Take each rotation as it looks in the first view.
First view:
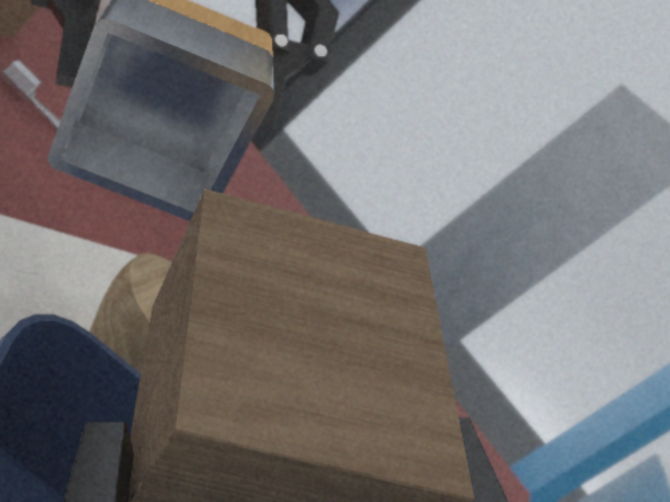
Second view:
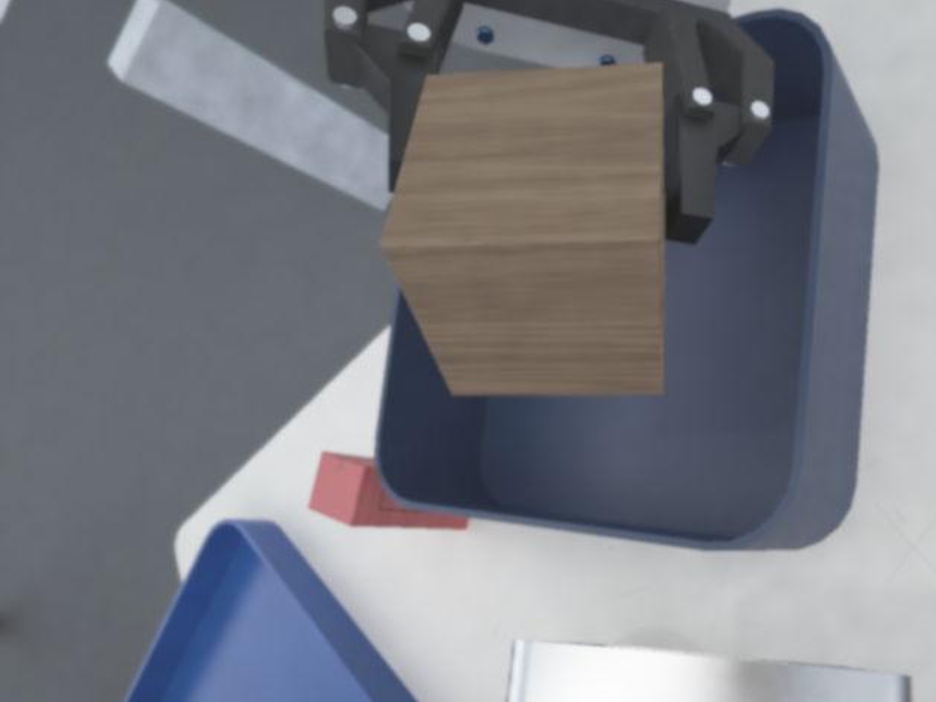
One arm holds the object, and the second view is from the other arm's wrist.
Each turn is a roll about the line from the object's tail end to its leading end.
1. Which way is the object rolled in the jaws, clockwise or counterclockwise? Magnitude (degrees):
clockwise, 21°
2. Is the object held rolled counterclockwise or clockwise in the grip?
clockwise
